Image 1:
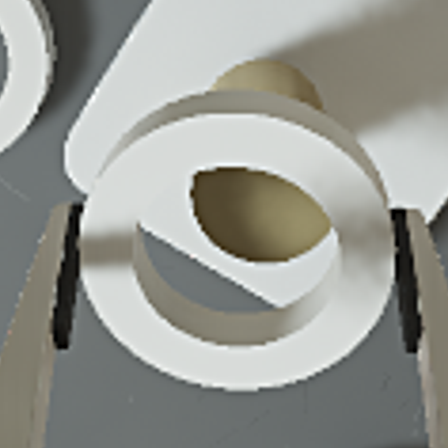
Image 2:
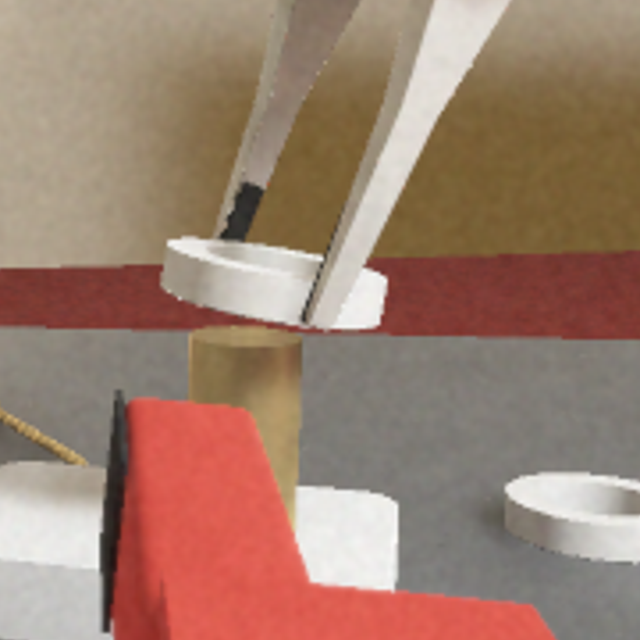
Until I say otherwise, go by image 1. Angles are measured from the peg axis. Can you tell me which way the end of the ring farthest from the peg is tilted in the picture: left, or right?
Left
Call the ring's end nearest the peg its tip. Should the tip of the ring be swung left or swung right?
It should be swung left.
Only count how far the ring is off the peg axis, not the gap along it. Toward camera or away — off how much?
3 mm away from the camera.
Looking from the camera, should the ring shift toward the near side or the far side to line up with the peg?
Near side
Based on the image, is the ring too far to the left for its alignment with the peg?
Yes
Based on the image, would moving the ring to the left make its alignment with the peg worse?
Yes
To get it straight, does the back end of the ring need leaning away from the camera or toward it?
Toward the camera
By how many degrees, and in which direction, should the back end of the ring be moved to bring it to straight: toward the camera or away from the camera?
7°, toward the camera
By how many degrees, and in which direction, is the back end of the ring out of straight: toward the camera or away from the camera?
7°, away from the camera
